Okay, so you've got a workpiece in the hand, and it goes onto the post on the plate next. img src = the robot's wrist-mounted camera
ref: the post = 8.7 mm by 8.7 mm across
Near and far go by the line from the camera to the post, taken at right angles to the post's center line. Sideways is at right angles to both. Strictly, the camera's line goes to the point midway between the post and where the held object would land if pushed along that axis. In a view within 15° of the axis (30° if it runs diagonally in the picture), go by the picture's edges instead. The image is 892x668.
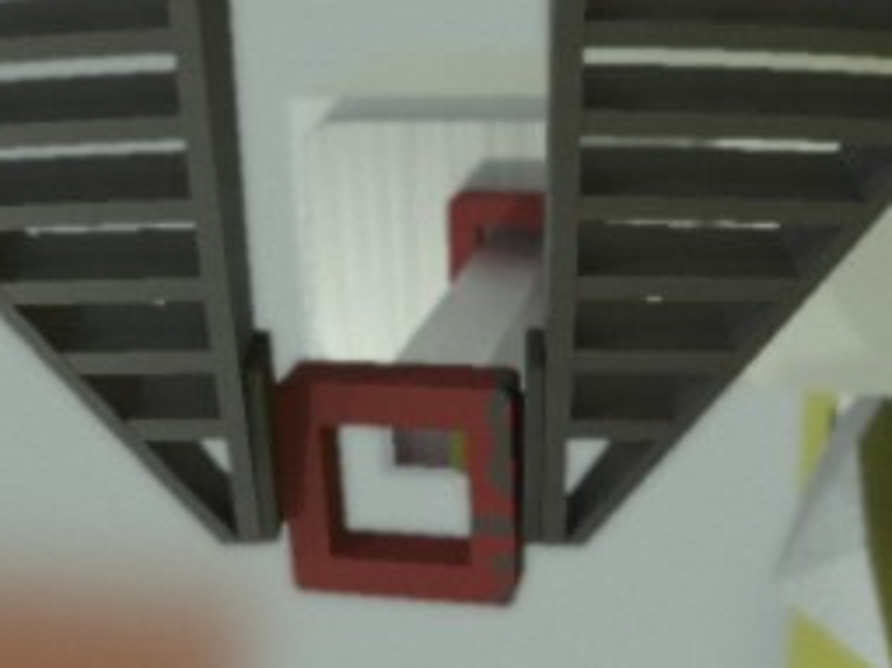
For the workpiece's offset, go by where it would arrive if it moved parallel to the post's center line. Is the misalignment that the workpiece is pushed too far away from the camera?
No
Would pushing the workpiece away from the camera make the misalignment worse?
No
